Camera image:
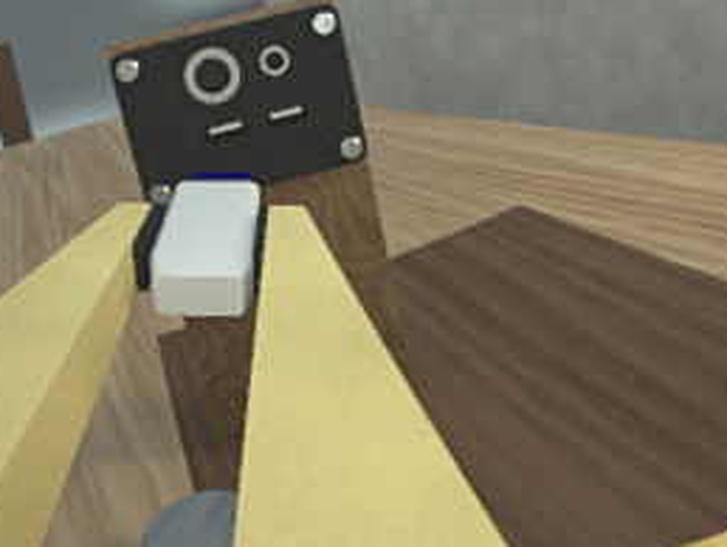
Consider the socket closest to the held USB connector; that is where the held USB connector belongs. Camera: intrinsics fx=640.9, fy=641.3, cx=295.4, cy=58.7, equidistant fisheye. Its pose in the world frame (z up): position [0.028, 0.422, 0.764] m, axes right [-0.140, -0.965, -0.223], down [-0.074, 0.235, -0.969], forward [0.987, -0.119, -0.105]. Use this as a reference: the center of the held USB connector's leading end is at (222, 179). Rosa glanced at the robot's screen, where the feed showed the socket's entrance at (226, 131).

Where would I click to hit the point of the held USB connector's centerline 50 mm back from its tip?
(198, 296)
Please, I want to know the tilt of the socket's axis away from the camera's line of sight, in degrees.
11°
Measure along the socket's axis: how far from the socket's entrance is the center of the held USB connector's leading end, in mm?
Hard to tell when looking along the axis: roughly 32 to 53 mm. A look from the side would settle it.
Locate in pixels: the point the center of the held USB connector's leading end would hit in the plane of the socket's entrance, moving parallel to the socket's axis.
(218, 140)
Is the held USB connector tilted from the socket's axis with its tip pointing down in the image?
no
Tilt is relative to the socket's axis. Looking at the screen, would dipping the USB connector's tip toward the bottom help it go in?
Yes
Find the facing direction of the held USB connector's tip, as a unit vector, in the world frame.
[0.99, -0.14, 0.10]
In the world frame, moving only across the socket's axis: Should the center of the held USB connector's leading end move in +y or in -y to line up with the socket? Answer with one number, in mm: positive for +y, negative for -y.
-3.1
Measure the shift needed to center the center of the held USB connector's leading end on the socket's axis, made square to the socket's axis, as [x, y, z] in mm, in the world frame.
[0.0, -3.1, 2.2]
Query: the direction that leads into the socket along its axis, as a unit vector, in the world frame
[1.00, 0.00, 0.00]
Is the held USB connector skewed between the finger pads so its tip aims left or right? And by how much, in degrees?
left, 2°
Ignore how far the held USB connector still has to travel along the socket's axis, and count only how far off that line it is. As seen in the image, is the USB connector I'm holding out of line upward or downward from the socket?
downward
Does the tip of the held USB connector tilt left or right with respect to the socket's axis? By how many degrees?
right, 6°
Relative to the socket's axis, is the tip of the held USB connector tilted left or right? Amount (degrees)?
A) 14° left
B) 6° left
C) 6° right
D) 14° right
C
